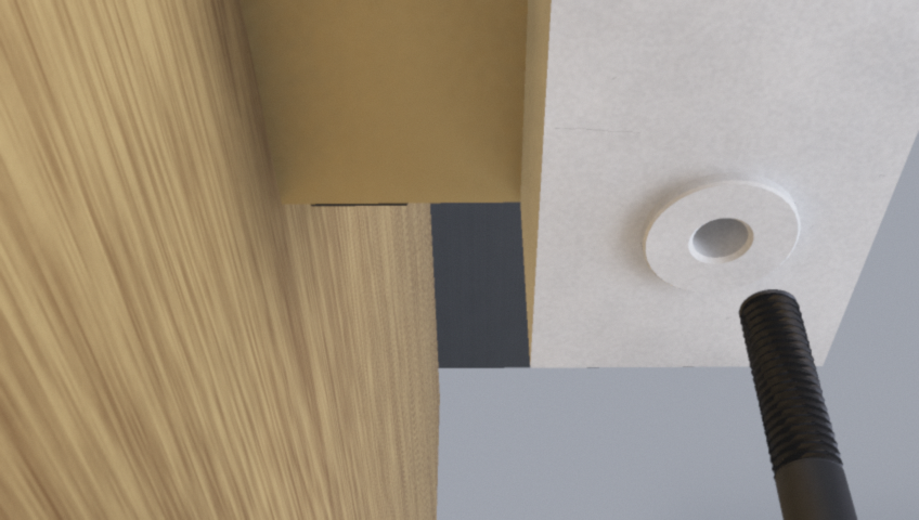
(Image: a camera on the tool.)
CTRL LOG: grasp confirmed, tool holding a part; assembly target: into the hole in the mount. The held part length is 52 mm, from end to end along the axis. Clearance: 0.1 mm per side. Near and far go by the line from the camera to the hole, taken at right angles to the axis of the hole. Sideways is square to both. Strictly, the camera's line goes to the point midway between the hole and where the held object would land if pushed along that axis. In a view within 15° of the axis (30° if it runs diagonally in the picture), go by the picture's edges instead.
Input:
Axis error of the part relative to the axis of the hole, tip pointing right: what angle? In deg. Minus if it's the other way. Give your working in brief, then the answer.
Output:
Tip at (767, 307)
30 mm back along its center line: (816, 504)
If it were straight, that would be at (827, 504)
The difference has a component of 11.5 px left
At about 9.26 px/mm, that's 11.5 / 9.26 = 1.2 mm
Its tail end leans asin(1.2 / 30) = 2° that way, so its tip points right
Final answer: 2
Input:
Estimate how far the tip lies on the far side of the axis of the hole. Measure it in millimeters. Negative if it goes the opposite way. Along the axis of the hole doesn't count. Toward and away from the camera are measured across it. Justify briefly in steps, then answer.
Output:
Tip at (767, 307), hole at (721, 241)
Gap along the axis ≈ 16.3 mm
Pushed straight in, it lands at (743, 226)
Its miss has a component of 9.0 px toward the camera
Scale that way ≈ 4.7 px/mm
Offset = 9.0 / 4.7 = 1.9 mm
Final answer: -1.9
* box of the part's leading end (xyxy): [738, 288, 797, 325]
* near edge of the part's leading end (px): (762, 289)
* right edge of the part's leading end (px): (797, 301)
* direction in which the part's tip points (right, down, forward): [0.05, -0.71, 0.71]
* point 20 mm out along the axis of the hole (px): (749, 343)
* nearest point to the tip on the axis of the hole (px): (743, 322)
